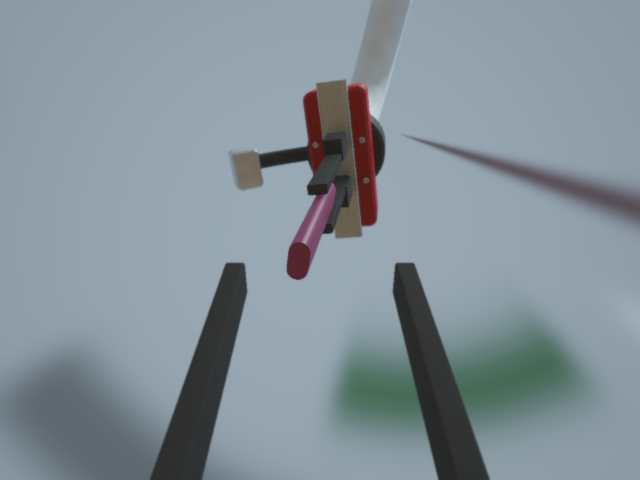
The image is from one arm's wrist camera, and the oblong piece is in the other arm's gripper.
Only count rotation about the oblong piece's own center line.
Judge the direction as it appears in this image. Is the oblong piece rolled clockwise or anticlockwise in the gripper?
clockwise

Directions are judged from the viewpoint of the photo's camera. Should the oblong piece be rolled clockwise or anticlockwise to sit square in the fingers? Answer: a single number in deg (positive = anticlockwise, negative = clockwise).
+15

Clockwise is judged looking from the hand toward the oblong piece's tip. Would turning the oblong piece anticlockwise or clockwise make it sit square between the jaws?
clockwise

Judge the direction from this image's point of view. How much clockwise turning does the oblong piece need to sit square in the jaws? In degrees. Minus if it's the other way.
-15
